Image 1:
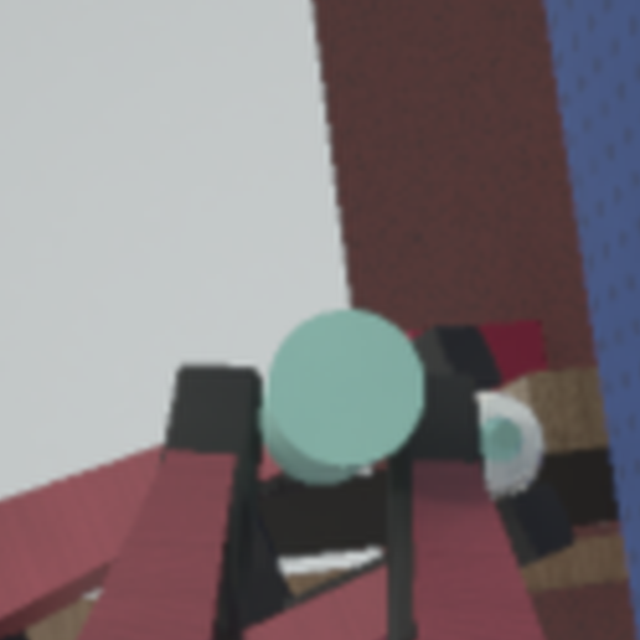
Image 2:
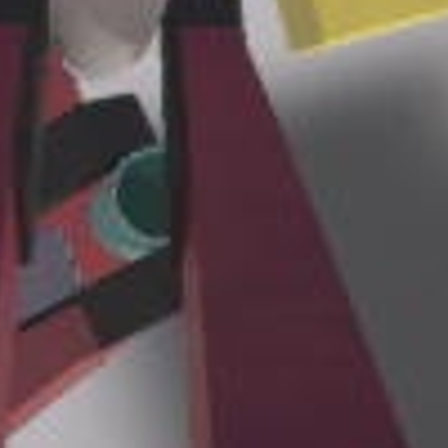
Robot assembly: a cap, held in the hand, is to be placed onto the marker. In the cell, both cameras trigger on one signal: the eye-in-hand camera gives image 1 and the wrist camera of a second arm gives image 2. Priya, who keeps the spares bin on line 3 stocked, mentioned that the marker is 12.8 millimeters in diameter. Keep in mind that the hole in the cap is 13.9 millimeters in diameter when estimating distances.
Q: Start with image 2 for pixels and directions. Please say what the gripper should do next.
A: Swing the cap's back end 4 deg toward the bottom of the picture, pivoting on its leading end. Shift the cap 10.9 mm left and 21.7 mm toward the top of the picture. Then slide it straight on.
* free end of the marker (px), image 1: [507, 434]
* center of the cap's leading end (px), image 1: [321, 422]
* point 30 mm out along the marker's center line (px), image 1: [543, 412]
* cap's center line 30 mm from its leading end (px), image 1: [339, 397]
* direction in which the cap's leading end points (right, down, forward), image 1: [-0.08, 0.06, 0.99]
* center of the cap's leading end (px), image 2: [159, 194]
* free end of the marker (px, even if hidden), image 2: [92, 61]
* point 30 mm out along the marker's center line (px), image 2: [83, 104]
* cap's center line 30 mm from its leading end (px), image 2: [137, 211]
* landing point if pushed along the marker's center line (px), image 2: [160, 193]
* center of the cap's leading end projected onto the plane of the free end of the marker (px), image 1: [321, 423]
